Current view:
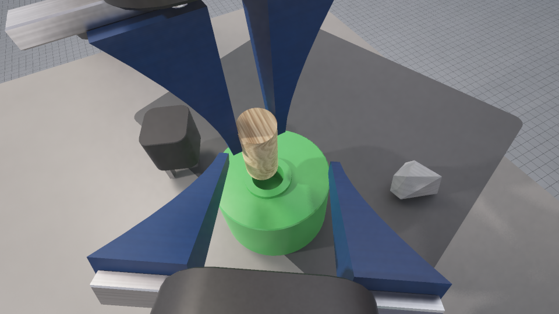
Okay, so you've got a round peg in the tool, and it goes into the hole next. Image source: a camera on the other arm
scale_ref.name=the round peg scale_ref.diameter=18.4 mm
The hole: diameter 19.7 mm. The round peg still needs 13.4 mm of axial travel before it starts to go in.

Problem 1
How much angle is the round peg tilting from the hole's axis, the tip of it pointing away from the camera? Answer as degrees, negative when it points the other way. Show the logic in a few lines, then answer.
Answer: If it were straight, the round peg would be seen about 35° from end-on
It's seen about 23° from end-on
Its top leans 35 - 23 = 12° towards the camera, so its tip points away from the camera
=> 12

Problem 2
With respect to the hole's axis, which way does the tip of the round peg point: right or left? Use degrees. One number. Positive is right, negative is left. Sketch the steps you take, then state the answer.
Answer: Tip at (262,165)
30 mm back along its center line: (258,140)
If it were straight, that would be at (255,131)
The difference has a component of 1.2 px right
At about 2.05 px/mm, that's 1.2 / 2.05 = 0.6 mm
Its top leans asin(0.6 / 30) = 1° that way, so its tip points left
=> -1

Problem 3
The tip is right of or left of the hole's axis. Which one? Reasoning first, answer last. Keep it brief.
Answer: Tip at (262,165), hole at (267,175)
Gap along the axis ≈ 13.4 mm
Pushed straight in, it lands at (264,177)
Its miss has a component of 3.7 px left
Scale that way ≈ 1.64 px/mm
Offset = 3.7 / 1.64 = 2.3 mm
=> left

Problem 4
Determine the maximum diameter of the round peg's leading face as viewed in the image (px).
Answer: 32

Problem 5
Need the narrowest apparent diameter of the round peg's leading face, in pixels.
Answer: 29

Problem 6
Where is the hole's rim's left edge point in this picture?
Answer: (252,178)

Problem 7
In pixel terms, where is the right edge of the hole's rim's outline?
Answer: (283,173)

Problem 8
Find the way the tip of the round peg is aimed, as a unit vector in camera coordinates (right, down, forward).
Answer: [-0.01, 0.41, 0.91]

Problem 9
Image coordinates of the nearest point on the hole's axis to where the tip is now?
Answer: (265,163)
